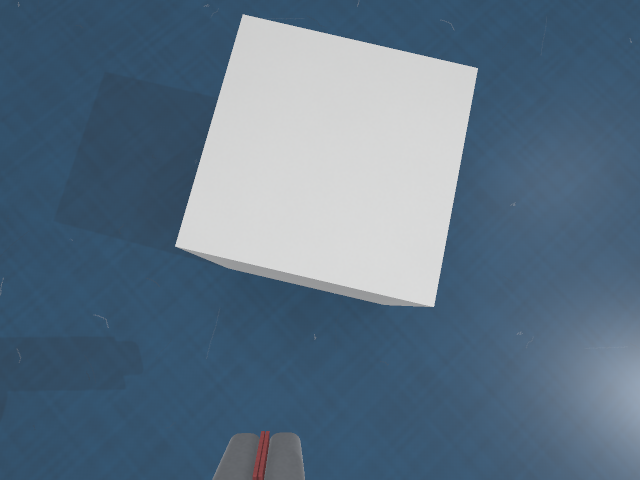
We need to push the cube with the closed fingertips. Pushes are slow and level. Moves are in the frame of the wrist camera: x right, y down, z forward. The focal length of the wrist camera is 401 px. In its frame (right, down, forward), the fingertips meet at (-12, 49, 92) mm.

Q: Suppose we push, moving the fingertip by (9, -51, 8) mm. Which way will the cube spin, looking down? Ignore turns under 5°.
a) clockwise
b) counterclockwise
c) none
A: c
